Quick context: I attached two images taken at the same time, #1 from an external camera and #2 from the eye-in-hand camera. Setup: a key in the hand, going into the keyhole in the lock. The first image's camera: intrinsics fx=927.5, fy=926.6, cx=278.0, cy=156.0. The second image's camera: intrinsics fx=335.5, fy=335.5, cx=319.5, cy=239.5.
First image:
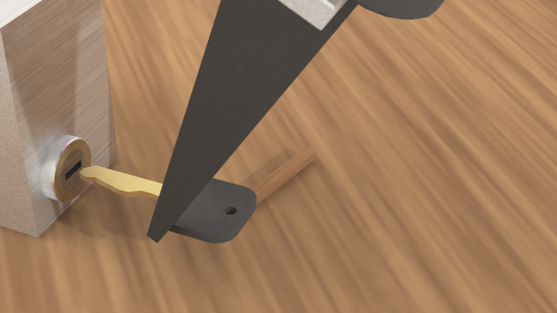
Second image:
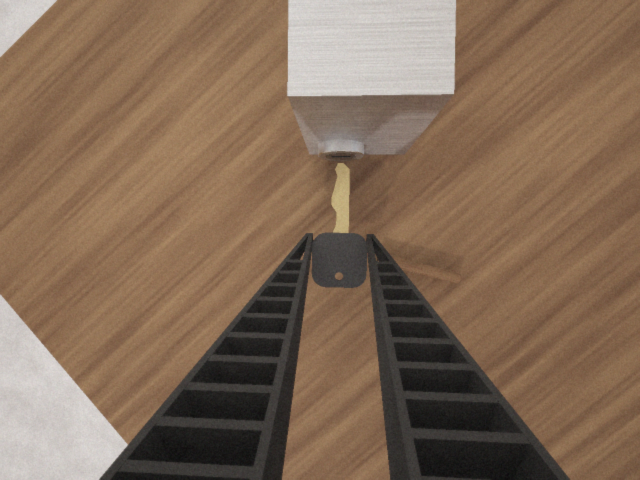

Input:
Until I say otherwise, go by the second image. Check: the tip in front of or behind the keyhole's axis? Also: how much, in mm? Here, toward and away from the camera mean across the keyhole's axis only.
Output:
0.0 mm

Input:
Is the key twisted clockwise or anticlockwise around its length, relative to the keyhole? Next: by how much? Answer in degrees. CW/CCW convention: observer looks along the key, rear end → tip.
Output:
0°

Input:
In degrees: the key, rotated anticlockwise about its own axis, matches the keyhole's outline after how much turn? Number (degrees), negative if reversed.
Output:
0

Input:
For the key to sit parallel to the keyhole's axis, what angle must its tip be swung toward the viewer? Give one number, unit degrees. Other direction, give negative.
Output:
0
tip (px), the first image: (81,172)
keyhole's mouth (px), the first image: (73,170)
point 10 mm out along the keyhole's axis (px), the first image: (99,177)
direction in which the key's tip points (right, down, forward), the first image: [-0.92, -0.23, 0.32]
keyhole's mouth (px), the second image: (340,156)
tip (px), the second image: (340,163)
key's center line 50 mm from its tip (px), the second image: (339,267)
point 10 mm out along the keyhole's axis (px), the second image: (340,177)
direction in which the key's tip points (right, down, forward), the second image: [0.01, -1.00, -0.02]
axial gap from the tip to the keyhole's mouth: 3.3 mm
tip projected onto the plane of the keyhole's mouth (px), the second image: (340,156)
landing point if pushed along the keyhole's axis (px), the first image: (73,170)

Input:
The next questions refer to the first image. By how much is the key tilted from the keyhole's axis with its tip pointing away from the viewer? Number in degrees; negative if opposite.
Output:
0
